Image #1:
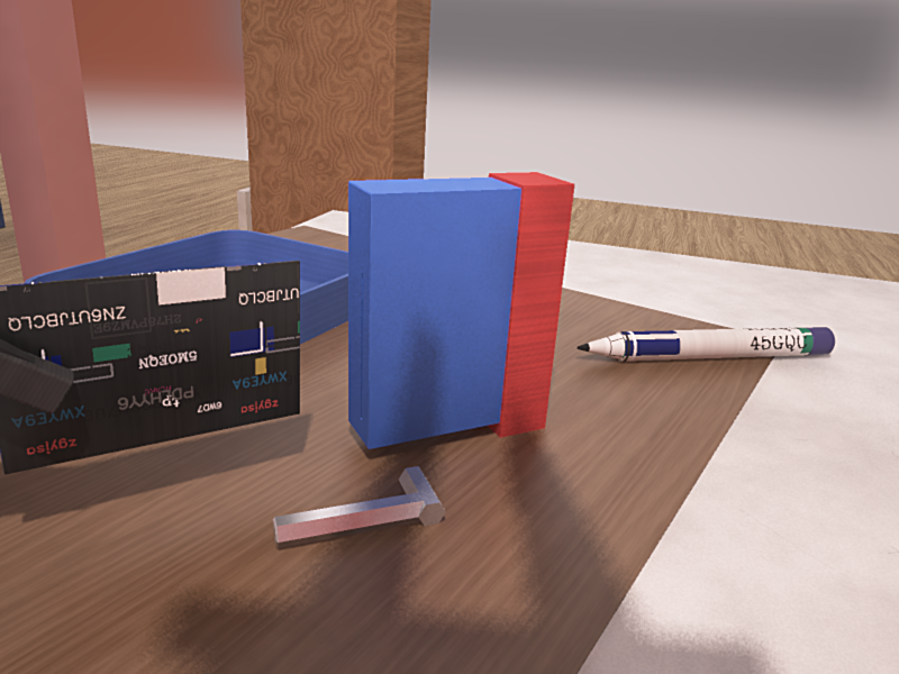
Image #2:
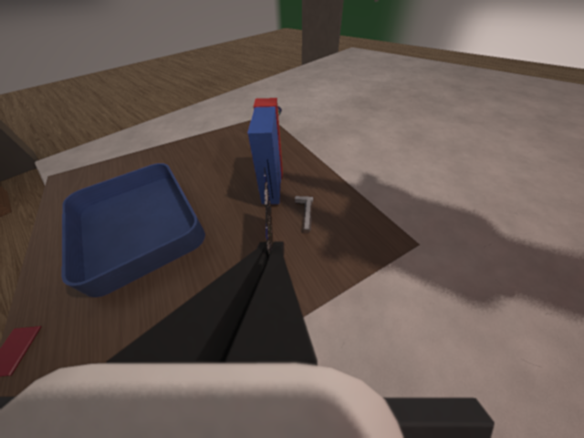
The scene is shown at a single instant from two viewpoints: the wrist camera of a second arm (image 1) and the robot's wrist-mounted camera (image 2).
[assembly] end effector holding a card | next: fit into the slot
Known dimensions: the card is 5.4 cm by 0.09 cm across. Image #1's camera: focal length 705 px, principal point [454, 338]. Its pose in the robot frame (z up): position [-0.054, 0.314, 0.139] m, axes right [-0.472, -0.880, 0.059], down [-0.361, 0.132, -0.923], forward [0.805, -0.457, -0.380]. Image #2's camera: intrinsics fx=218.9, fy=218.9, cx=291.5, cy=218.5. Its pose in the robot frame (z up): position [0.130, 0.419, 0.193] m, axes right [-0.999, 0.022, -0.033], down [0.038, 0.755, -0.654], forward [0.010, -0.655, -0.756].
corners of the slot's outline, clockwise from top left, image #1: [361, 275], [363, 276], [361, 417], [360, 415]
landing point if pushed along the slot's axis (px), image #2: [269, 176]
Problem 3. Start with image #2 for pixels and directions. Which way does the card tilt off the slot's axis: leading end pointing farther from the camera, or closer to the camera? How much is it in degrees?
farther, 2.5 degrees
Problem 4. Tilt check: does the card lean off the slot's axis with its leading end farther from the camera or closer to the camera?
farther
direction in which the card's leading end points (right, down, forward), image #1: [0.84, -0.14, 0.53]
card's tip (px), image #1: [299, 340]
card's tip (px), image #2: [268, 189]
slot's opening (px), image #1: [361, 349]
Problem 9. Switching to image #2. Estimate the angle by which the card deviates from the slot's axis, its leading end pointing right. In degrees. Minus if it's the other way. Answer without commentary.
-5.8
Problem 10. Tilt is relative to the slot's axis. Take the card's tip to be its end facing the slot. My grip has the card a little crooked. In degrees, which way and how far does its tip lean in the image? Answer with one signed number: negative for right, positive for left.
5.8°
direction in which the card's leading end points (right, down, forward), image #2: [-0.10, -0.73, 0.67]
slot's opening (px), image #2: [270, 180]
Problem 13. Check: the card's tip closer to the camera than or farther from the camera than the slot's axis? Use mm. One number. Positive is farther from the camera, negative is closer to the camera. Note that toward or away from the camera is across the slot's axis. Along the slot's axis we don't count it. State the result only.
-6.0
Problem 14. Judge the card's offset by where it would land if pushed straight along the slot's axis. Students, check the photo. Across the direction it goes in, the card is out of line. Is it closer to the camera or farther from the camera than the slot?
Closer
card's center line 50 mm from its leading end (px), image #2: [269, 228]
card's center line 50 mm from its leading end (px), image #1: [135, 364]
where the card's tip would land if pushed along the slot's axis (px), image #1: [361, 332]
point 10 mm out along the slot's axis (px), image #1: [333, 353]
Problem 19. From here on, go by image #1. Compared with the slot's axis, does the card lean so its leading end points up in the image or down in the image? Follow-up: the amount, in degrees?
up, 1.3 degrees
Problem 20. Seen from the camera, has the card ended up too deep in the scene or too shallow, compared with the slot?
Too shallow
